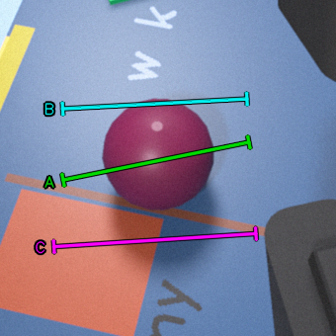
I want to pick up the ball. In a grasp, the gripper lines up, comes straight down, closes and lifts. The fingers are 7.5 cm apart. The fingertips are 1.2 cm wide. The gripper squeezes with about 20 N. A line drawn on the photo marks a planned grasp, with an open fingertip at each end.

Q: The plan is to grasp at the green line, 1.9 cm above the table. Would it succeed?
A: Yes
